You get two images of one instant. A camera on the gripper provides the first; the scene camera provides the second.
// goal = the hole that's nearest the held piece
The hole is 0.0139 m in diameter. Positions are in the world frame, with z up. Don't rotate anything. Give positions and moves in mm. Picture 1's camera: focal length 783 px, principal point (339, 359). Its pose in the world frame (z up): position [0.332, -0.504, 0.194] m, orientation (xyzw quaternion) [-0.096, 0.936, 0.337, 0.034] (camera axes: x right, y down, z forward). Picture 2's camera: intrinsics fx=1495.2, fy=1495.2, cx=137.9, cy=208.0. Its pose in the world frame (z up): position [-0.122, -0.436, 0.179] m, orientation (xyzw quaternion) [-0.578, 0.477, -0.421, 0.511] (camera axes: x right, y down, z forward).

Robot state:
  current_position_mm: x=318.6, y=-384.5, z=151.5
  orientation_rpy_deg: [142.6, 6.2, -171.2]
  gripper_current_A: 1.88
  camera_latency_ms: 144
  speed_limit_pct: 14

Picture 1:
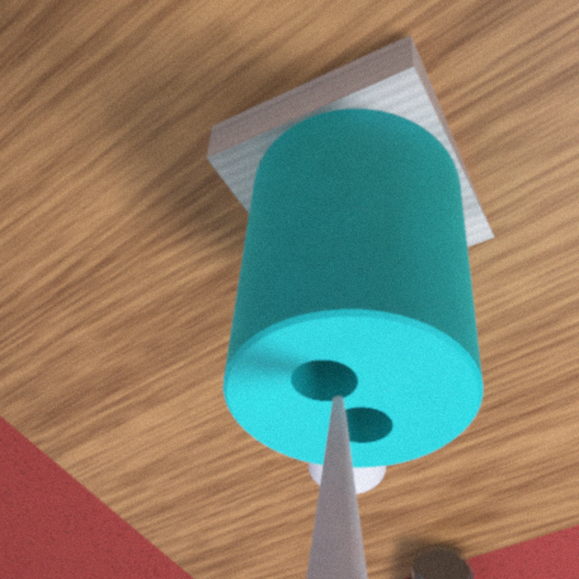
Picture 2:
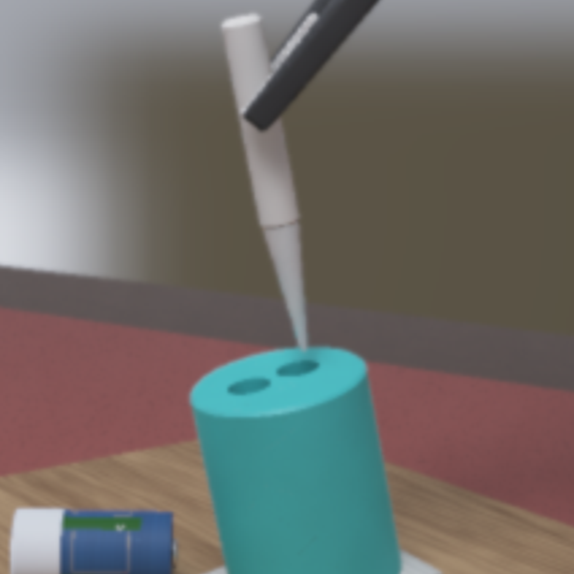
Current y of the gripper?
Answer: -384.5 mm

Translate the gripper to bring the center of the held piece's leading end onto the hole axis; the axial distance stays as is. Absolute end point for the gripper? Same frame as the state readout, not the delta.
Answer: x=321.2, y=-381.0, z=151.2
